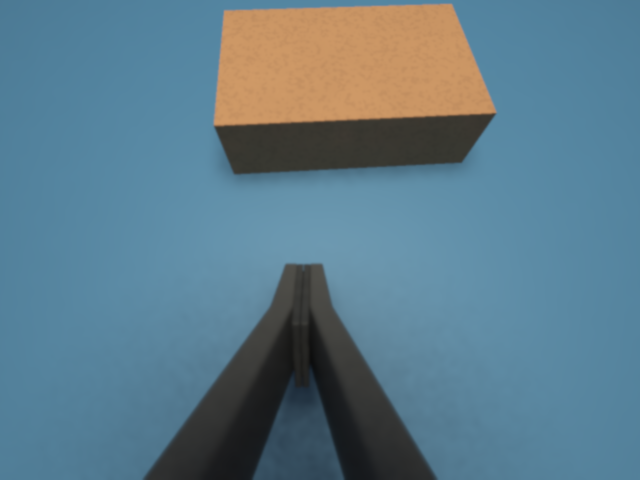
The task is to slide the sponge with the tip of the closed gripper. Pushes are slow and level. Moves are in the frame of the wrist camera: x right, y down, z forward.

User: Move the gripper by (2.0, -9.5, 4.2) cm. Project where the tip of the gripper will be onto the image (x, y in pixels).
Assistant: (350, 76)

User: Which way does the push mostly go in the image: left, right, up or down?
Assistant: up

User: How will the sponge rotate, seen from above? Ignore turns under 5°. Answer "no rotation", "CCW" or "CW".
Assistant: no rotation
